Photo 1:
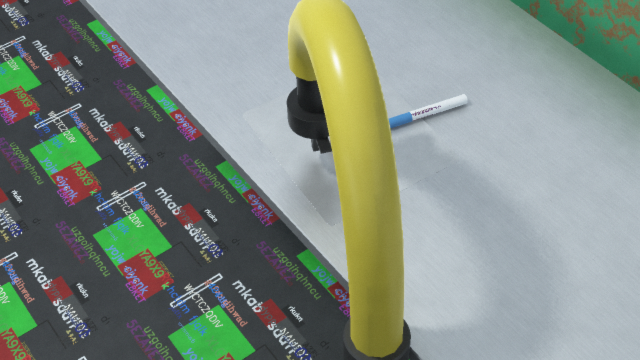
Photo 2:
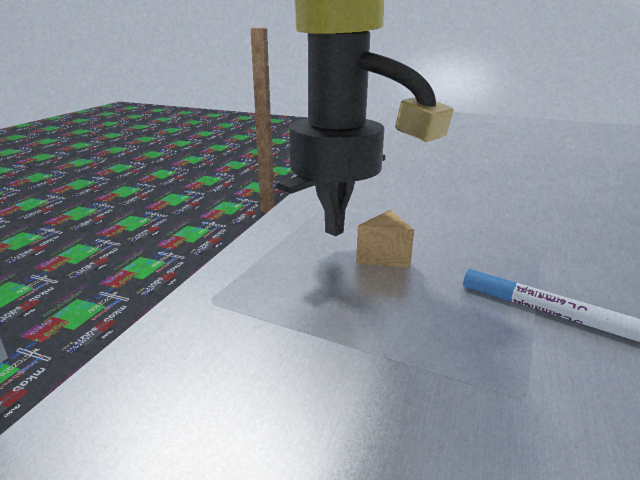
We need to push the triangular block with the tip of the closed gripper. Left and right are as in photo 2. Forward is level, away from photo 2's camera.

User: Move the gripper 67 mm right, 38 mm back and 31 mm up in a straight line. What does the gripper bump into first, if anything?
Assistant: The triangular block
